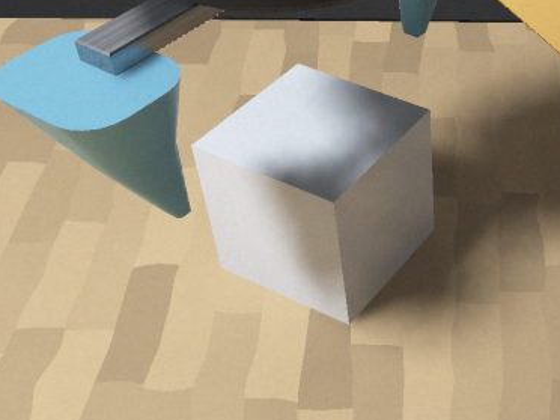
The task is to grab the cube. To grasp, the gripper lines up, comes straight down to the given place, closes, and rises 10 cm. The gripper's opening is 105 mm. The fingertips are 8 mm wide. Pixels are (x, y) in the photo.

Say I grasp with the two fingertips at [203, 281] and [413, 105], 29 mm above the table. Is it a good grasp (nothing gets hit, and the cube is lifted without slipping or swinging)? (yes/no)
yes
